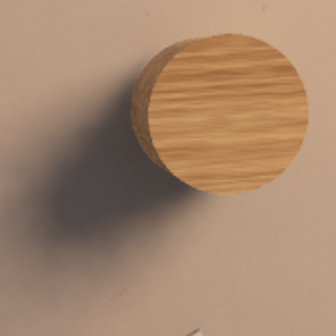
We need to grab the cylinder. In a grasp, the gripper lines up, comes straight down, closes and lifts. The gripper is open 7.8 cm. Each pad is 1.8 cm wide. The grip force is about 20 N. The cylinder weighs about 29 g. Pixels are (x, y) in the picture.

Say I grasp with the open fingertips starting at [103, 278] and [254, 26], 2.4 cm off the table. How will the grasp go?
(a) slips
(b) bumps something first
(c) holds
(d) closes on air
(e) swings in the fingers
c
